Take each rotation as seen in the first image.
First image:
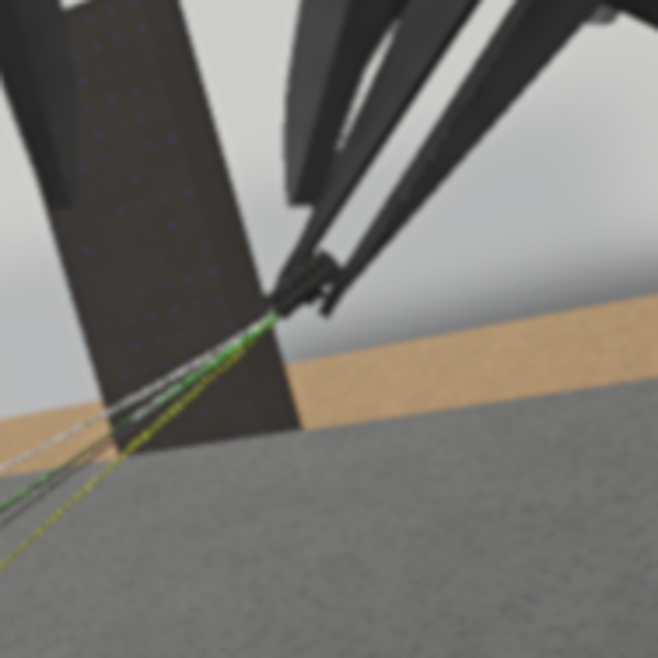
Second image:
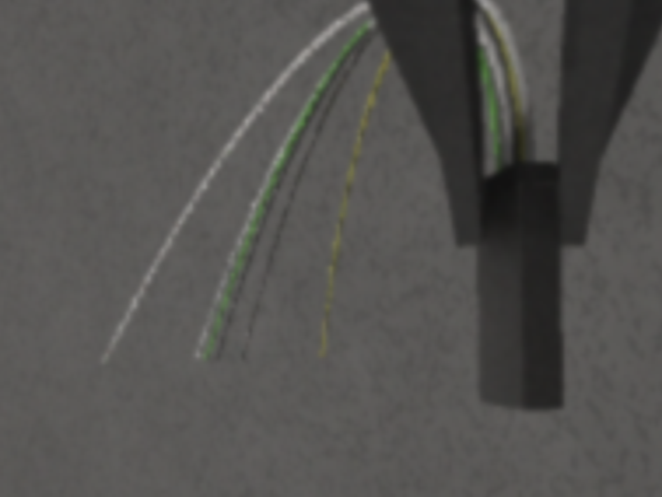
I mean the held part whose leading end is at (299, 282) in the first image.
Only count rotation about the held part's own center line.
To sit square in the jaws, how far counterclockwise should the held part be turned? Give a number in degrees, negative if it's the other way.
19.3
